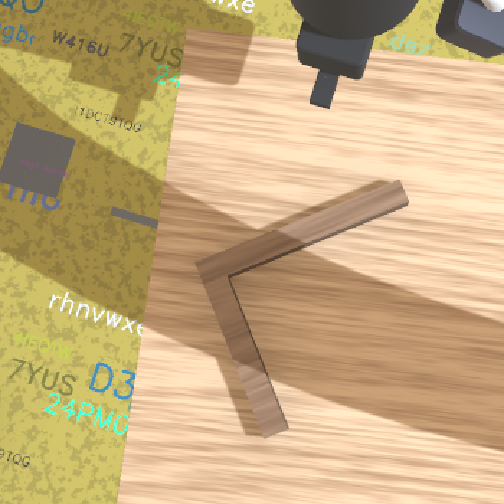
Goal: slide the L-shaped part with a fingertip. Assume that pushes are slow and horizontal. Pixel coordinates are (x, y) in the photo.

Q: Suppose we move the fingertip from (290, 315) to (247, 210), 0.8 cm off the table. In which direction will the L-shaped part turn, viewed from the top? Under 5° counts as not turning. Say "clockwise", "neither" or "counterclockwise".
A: neither
